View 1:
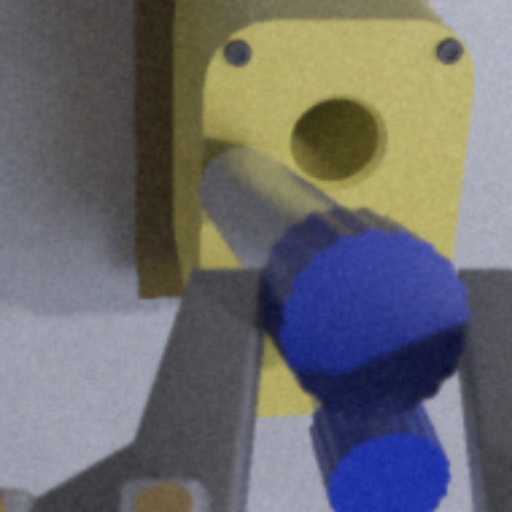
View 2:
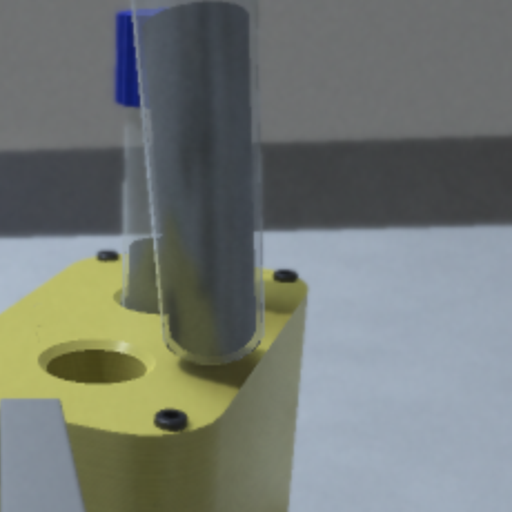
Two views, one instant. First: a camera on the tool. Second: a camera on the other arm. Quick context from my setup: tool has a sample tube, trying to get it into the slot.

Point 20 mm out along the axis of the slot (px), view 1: [361, 194]
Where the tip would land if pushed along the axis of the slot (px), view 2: [211, 362]
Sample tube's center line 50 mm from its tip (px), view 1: [297, 245]
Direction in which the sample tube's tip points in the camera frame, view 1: [-0.20, -0.14, 0.97]
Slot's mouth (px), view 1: [336, 143]
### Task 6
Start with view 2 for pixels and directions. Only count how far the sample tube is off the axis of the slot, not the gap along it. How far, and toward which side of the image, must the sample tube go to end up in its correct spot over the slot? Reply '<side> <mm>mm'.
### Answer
left 18mm
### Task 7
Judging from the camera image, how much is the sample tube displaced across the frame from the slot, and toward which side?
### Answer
18 mm toward the right
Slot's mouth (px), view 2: [96, 360]
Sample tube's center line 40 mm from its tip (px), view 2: [199, 100]
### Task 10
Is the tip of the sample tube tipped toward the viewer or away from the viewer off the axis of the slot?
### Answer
Away
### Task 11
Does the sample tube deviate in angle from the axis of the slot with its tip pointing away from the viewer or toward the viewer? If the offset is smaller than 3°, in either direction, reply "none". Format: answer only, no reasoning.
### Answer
Away
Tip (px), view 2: [212, 336]
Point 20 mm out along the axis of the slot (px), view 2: [97, 239]
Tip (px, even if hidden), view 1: [243, 190]
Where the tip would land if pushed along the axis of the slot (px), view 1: [240, 179]
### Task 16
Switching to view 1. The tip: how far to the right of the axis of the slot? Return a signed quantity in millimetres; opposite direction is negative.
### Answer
-18
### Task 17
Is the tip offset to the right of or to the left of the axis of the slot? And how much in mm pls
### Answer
Left, 18 mm
